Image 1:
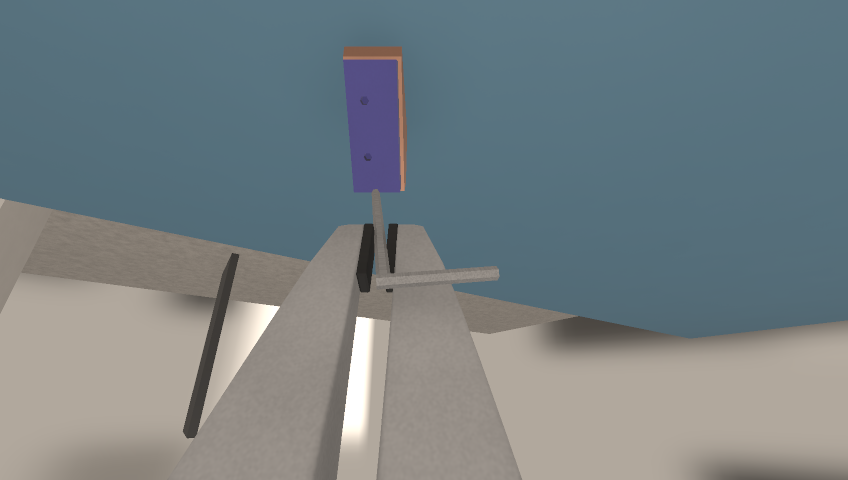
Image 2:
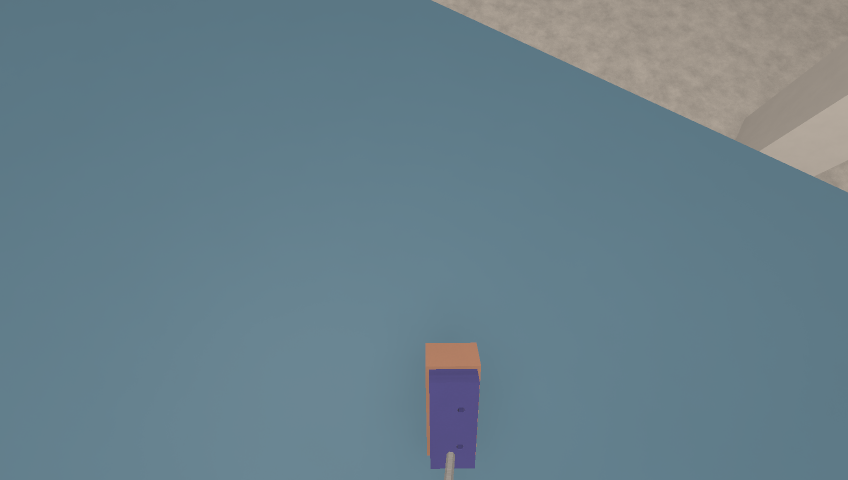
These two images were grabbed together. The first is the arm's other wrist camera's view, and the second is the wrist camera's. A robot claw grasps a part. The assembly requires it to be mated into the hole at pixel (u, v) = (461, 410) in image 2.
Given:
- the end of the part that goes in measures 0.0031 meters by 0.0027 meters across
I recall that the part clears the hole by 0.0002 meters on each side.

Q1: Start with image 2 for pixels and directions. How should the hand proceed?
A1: Tilt the part's back end 9° right, pivoting on its leading end. Move the part 0.0057 m right and 0.0095 m away from the camera. Then push it straight in.
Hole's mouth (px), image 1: (367, 157)
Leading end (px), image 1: (375, 192)
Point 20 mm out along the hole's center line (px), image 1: (360, 165)
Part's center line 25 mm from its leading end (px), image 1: (377, 212)
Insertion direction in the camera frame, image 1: [0.00, -0.39, 0.92]
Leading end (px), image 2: (450, 454)
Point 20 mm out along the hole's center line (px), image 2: (466, 453)
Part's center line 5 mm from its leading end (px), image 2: (449, 467)
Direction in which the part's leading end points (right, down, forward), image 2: [0.15, -0.39, 0.91]
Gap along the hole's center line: 0.0267 m
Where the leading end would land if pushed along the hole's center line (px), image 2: (446, 395)
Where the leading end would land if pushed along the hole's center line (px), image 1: (383, 176)

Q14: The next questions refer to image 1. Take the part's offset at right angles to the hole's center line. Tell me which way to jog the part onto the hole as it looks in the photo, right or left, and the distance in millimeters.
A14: Left, 6.5 millimeters

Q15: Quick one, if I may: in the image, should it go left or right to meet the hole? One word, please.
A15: left
